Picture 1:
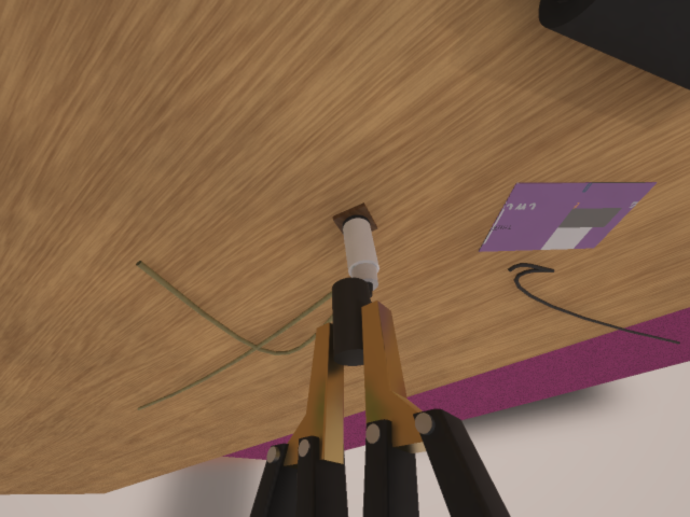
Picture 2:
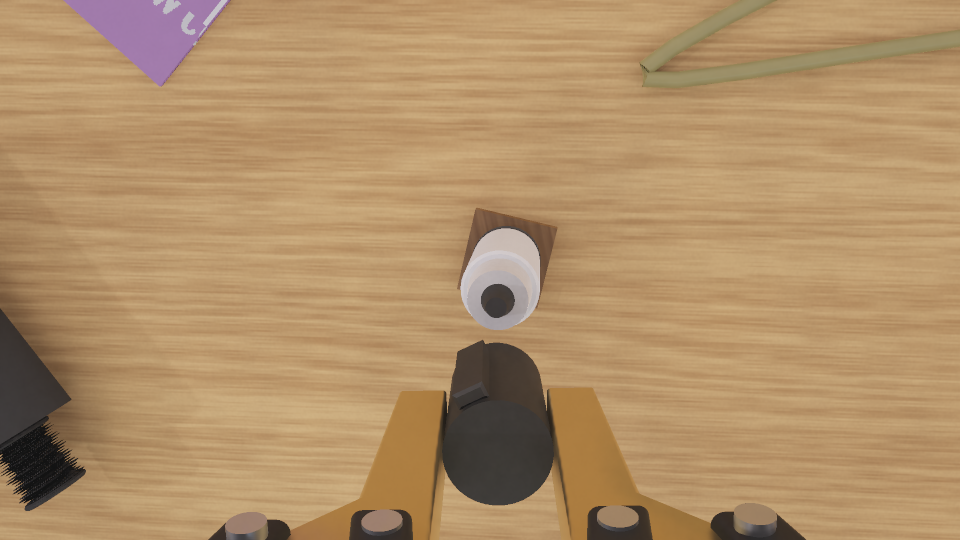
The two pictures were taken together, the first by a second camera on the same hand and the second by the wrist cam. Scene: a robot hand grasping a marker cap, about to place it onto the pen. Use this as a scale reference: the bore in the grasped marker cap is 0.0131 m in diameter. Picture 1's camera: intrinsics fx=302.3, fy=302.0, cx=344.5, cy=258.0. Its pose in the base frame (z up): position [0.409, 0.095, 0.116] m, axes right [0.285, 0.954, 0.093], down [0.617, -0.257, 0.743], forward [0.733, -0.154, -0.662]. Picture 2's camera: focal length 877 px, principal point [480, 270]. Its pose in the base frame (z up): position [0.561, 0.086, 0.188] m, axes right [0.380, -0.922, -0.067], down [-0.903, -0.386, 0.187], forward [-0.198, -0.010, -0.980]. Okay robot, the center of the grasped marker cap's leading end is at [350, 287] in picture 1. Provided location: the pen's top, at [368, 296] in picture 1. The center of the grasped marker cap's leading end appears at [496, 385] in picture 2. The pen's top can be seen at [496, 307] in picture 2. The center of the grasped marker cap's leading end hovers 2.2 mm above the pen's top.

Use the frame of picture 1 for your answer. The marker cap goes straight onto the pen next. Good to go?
Not yet. Swing the marker cap's back end 3° right, pivoting on its leading end. Shift the marker cap 7 mm right and 11 mm away from the camera. Then push it straight on.
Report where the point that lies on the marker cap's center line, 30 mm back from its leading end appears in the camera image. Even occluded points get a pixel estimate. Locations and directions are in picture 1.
[355, 356]
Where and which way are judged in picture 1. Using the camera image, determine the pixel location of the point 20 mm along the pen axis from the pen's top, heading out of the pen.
[375, 335]
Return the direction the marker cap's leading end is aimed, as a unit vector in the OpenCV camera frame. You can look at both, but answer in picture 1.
[-0.05, -0.77, 0.64]
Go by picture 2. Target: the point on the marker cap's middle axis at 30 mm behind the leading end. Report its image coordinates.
[497, 451]
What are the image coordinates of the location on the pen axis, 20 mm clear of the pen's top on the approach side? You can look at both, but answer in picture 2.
[489, 337]
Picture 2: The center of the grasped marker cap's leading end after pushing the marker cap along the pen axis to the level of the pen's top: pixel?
[496, 381]
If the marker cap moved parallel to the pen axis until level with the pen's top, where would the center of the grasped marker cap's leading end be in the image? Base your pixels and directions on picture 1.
[349, 283]
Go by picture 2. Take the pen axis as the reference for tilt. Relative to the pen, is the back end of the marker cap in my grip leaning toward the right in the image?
Yes
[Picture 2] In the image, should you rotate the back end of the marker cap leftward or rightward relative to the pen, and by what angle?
Leftward, 3°
